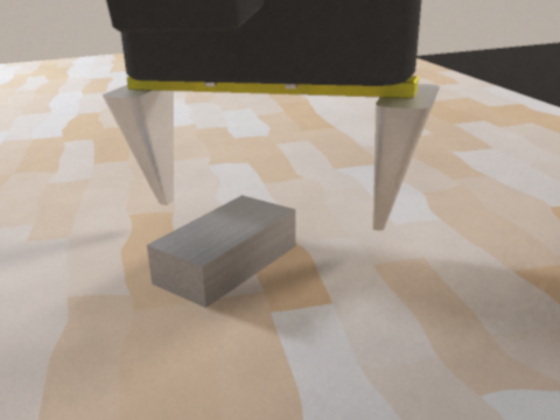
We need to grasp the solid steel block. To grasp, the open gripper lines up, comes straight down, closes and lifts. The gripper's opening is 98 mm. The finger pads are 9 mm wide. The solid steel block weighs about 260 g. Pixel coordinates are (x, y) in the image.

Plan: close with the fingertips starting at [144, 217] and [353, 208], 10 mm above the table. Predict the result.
It slips out as the fingers close.
